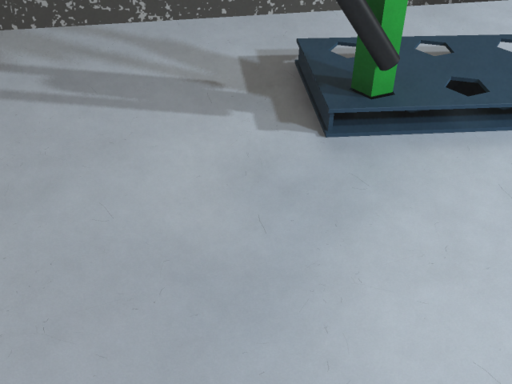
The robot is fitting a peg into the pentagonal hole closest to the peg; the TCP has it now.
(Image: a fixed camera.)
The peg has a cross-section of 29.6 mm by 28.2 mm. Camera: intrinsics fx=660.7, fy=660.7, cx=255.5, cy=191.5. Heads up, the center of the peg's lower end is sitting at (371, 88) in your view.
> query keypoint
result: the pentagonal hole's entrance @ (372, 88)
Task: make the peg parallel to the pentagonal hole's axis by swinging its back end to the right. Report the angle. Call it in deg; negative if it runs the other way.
0

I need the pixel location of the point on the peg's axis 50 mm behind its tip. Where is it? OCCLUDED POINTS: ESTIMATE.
(381, 21)

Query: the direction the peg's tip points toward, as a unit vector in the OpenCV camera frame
[-0.03, 0.81, 0.59]

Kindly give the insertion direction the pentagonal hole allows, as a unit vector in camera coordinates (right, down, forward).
[-0.03, 0.81, 0.58]

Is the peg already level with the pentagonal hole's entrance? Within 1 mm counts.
yes

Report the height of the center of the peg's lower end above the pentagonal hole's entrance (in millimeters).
0.3 mm

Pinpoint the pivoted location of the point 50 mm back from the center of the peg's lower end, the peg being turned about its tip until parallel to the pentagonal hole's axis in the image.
(381, 21)

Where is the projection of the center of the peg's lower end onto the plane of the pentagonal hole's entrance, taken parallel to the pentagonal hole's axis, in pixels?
(371, 88)
